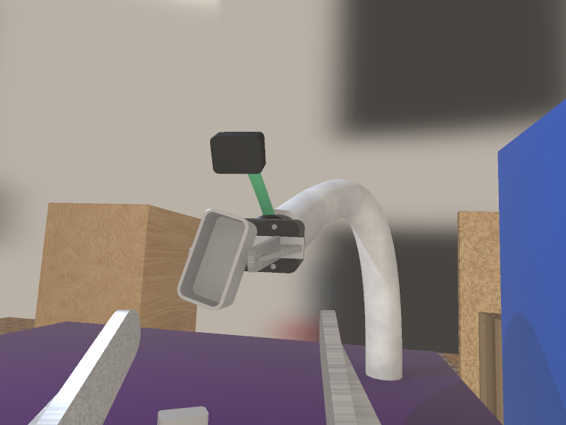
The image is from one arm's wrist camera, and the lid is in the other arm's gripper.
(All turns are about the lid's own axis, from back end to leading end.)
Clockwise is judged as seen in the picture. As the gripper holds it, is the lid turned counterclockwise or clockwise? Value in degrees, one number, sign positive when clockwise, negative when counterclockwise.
+16

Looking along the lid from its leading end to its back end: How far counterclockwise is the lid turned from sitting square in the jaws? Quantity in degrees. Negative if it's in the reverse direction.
-16

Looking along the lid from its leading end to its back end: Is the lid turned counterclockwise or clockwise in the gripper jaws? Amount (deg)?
16° clockwise

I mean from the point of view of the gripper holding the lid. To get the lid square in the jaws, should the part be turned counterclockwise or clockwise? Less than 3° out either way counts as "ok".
clockwise
